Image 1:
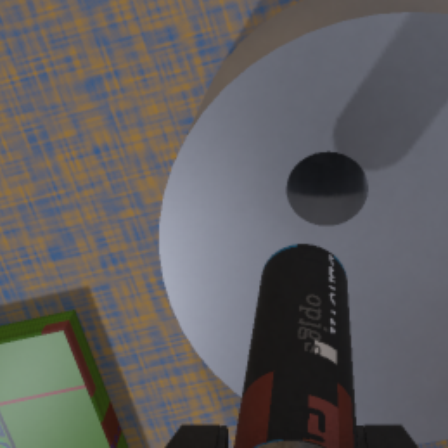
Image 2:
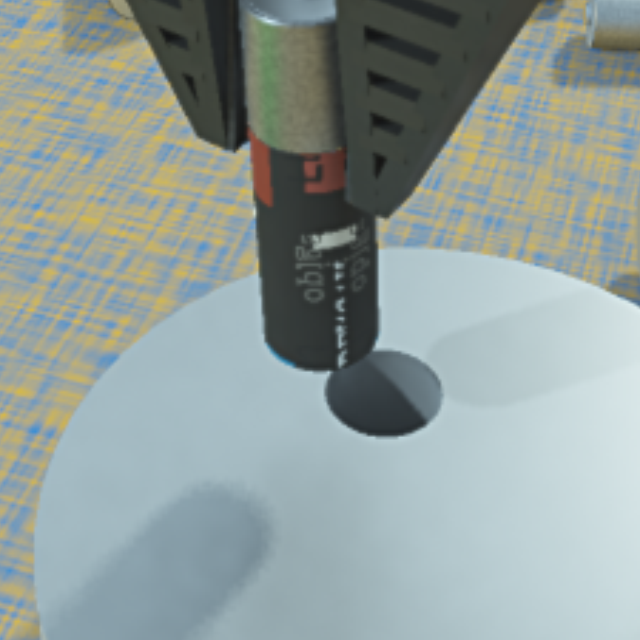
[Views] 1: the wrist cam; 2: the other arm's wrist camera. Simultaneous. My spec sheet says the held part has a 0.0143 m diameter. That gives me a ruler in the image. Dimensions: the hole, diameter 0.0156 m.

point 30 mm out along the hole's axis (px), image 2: [394, 217]
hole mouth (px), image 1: [327, 189]
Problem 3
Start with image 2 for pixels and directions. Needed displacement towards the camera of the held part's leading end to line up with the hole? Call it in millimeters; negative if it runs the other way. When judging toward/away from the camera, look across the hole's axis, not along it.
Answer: -5
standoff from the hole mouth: 15 mm
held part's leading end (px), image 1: [304, 280]
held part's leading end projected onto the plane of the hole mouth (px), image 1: [302, 228]
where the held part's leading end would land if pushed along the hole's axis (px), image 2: [319, 416]
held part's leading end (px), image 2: [321, 332]
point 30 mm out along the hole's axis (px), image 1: [341, 302]
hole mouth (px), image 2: [383, 392]
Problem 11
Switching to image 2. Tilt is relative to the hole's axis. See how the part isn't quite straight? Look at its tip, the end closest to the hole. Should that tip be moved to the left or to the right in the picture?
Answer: Left
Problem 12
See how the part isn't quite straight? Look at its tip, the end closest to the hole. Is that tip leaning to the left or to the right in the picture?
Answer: Right
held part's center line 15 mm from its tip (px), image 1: [300, 353]
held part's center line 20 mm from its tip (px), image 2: [315, 206]
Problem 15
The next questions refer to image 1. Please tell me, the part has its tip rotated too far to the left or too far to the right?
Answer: Too far to the right.
